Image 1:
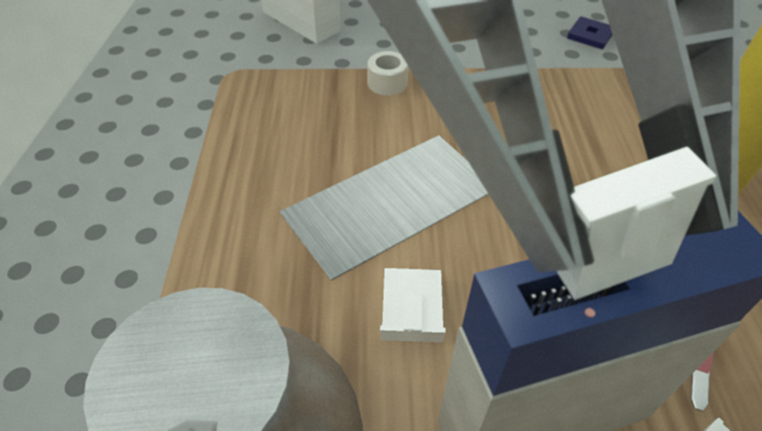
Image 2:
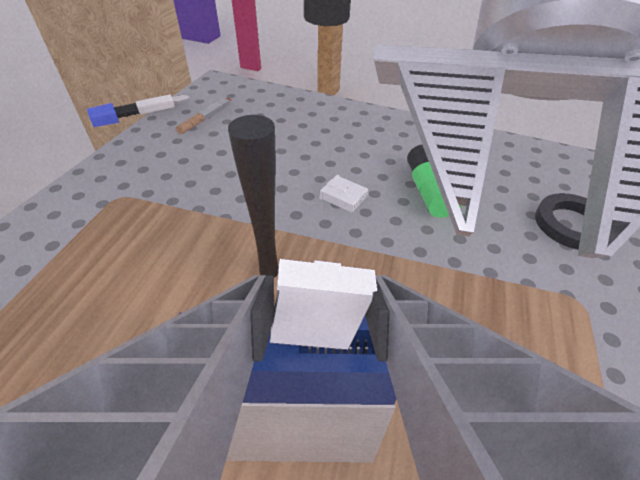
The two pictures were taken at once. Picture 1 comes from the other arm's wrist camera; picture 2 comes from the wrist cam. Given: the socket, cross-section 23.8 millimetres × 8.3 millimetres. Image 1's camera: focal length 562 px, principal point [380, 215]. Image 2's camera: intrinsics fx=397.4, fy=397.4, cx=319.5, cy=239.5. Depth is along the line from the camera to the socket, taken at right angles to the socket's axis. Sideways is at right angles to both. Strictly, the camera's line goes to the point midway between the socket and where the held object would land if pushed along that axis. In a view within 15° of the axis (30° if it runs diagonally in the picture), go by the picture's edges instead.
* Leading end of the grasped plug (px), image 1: [613, 268]
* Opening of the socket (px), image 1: [573, 287]
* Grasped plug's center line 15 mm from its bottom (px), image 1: [626, 228]
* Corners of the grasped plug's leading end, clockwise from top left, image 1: [557, 273], [650, 238], [671, 264], [574, 300]
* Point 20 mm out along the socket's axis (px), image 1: [600, 230]
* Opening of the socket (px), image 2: [338, 341]
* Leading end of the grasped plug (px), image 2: [309, 334]
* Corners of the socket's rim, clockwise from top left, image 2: [300, 329], [375, 330], [378, 354], [298, 353]
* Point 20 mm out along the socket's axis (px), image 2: [341, 304]
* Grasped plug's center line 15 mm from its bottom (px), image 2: [318, 307]
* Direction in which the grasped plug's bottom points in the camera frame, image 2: [-0.18, 0.67, 0.72]
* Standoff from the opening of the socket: 3.6 mm
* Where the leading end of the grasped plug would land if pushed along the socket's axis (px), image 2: [309, 340]
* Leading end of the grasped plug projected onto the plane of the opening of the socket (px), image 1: [608, 278]

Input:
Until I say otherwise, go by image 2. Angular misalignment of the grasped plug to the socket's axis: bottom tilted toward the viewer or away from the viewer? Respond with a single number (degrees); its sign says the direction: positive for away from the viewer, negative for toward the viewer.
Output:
0

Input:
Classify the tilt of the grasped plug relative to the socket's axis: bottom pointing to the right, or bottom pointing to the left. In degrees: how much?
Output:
10° left

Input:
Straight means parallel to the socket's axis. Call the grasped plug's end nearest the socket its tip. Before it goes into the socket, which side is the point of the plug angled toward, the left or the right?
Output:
It's angled toward the left.

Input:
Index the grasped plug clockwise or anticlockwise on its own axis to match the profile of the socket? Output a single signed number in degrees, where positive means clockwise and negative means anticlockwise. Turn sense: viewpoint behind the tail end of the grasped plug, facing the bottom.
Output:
1

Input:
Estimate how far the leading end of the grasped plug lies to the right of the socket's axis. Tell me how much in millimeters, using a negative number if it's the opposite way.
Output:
-8.8

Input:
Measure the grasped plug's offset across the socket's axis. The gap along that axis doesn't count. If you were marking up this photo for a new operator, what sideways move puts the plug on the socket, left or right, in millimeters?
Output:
Right, 8.8 mm

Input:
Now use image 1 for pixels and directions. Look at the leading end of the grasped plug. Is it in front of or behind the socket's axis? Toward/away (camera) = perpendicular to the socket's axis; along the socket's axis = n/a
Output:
Behind

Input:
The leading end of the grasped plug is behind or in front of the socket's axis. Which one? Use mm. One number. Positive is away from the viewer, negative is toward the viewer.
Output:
6.8
